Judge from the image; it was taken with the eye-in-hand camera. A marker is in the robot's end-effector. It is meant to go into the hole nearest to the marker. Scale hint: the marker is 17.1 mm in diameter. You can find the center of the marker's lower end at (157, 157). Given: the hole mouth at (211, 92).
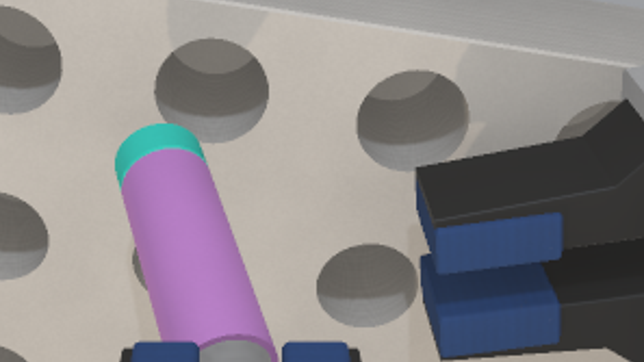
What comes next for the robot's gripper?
Tilt the marker's tail end 15° to the left and 7° toward the viewer, pivoting on its leading end. Shift the marker 9.4 mm to the right and 9.1 mm toward the viewer. Then slide it straight in.
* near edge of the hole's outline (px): (217, 38)
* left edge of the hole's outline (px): (154, 86)
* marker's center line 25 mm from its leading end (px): (184, 240)
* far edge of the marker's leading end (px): (154, 188)
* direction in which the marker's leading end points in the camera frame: [-0.24, -0.67, 0.70]
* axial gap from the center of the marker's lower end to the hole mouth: 11.9 mm
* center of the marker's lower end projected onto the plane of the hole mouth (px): (161, 129)
